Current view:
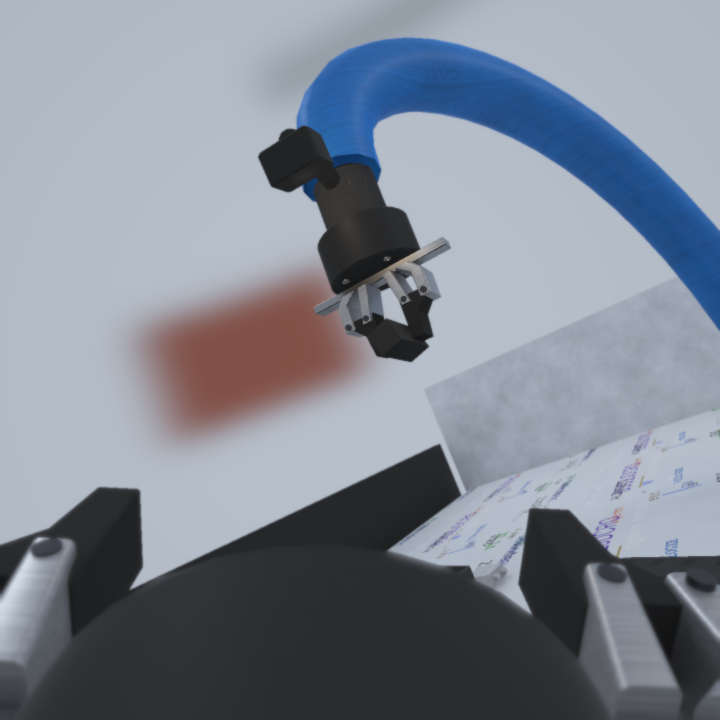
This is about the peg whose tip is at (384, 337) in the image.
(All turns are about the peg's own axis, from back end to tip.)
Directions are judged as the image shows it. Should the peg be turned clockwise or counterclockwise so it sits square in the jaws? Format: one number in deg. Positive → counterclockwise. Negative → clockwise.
-17

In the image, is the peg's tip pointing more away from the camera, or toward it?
toward

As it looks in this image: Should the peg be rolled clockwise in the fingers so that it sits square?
yes

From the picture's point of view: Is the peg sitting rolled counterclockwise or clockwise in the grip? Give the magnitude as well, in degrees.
17° counterclockwise

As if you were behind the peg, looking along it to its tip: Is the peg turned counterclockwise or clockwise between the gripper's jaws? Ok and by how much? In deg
17° clockwise
